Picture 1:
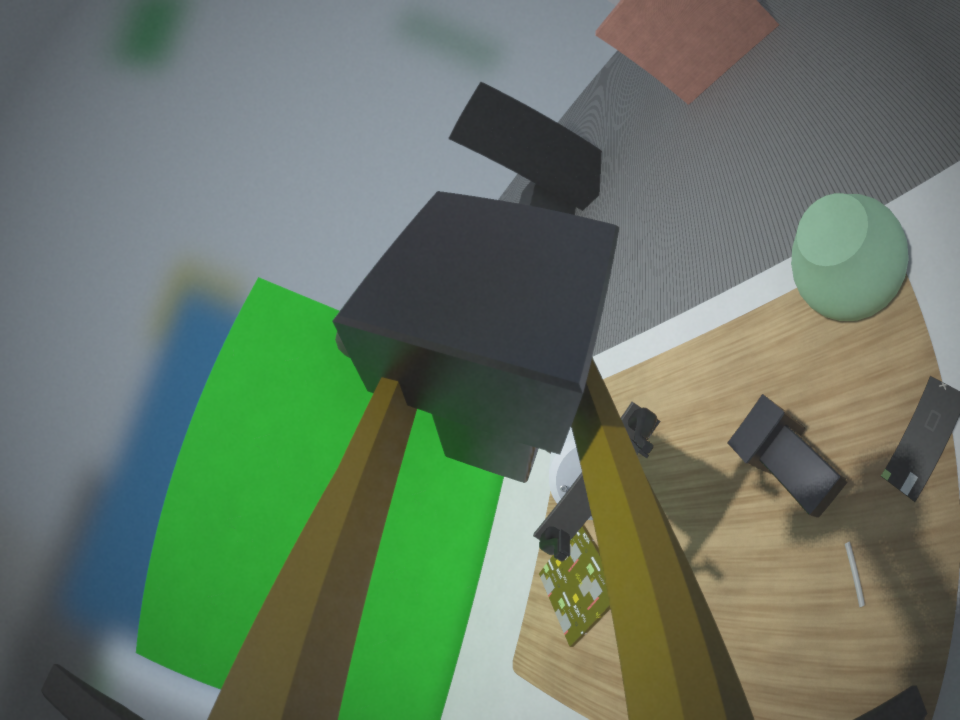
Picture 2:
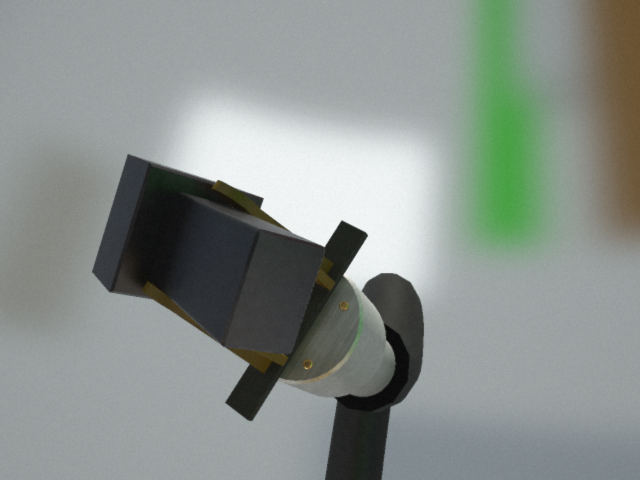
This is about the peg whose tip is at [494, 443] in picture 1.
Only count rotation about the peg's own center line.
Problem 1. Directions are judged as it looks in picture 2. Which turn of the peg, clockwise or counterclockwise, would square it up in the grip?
Clockwise
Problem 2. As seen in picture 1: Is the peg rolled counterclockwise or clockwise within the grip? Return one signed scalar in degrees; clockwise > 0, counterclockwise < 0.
+19
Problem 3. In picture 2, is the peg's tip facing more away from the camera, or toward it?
Toward
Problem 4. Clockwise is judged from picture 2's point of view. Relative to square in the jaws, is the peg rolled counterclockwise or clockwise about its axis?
Counterclockwise
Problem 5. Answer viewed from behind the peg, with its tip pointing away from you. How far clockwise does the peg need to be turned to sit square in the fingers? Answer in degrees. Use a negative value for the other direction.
-19
